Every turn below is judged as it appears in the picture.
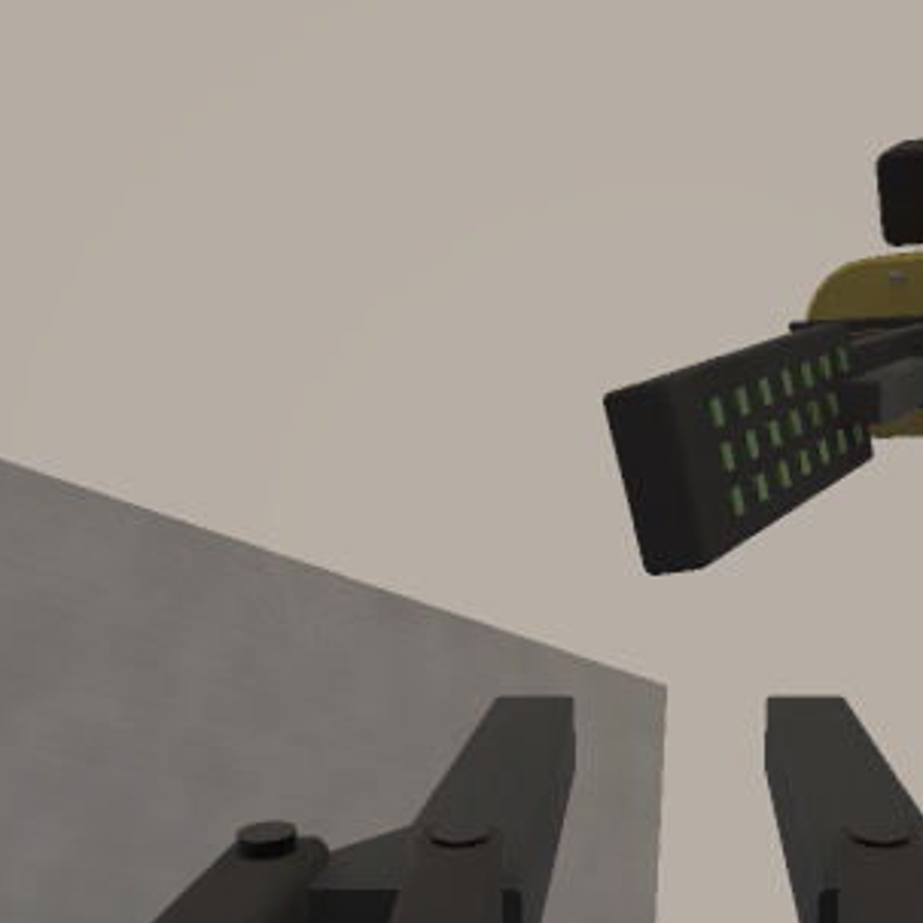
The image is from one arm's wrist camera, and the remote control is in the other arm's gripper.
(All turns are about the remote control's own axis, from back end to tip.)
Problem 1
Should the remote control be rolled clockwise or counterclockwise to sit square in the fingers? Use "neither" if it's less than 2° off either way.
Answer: clockwise
